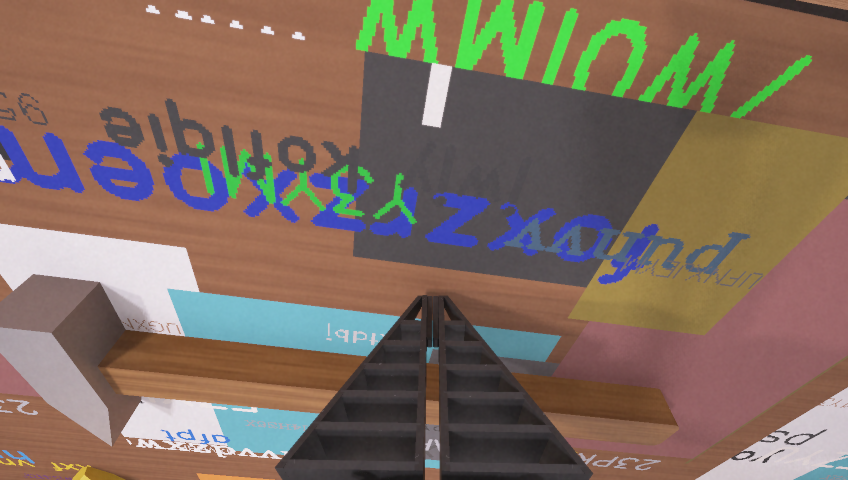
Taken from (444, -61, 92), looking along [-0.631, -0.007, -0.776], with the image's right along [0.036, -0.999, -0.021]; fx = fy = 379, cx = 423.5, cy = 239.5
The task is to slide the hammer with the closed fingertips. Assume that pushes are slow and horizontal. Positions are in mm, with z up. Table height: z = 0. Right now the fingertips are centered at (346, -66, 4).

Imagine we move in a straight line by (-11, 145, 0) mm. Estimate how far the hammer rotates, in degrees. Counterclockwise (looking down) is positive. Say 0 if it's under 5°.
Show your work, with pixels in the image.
The push goes from (432, 300) to (26, 304).
In the image, it goes mostly left.
The center of mass is at (136, 365). Projected to the push's height, it's at (146, 351).
The push's line passes above the center of mass.
Pushing left, above the center of mass, turns it counterclockwise.
Answer: 40

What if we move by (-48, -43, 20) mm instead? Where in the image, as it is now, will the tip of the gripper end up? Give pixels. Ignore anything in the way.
(540, 430)
